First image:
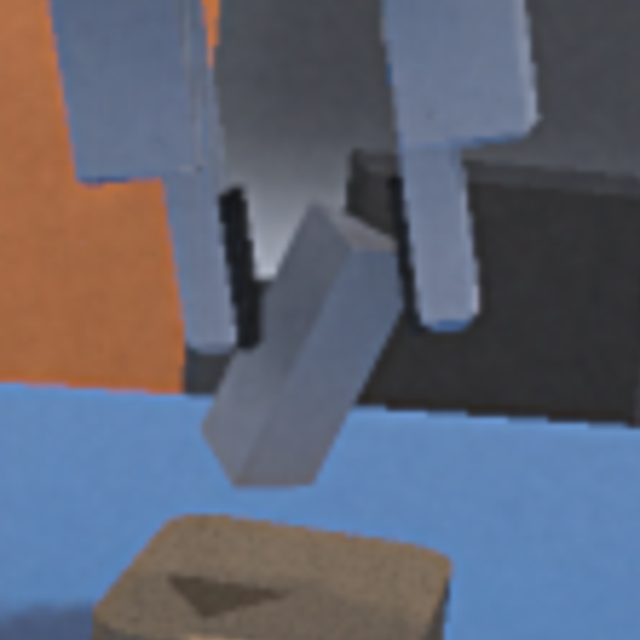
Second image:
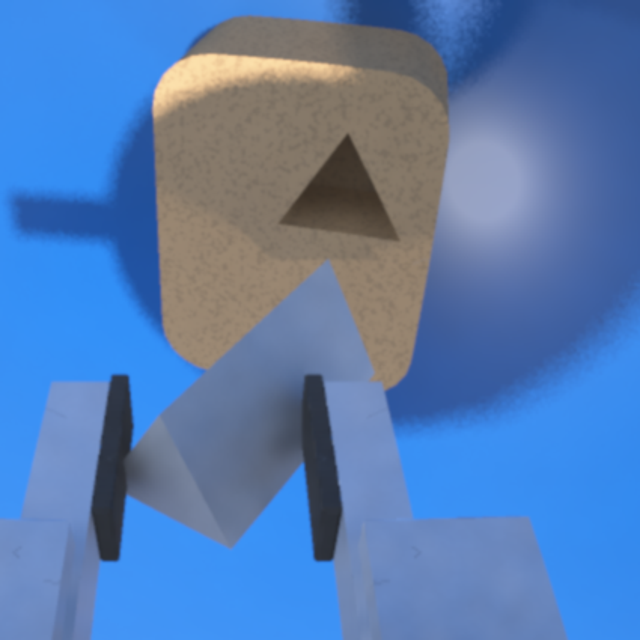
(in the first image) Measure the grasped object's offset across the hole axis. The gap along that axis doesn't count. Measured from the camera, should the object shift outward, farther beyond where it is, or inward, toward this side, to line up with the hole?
Inward

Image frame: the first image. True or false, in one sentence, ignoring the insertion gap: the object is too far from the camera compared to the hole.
True, it is too far from the camera.

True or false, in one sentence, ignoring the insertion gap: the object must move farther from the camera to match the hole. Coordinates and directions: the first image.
False, it must not move farther from the camera.

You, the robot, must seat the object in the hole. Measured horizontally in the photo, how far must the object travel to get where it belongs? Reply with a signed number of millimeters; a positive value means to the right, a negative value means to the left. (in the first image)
-2.1 mm

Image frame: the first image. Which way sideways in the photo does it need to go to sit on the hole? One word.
left

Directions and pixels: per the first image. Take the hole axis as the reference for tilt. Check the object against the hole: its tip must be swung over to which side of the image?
Right

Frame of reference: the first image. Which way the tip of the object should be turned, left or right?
It should be turned to the right.

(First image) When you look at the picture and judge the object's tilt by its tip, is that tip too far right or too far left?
The tip is too far left.

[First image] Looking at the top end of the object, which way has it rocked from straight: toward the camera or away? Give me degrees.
Toward the camera, 3.8°

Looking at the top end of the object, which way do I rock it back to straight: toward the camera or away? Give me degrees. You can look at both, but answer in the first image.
Away from the camera, 3.8°
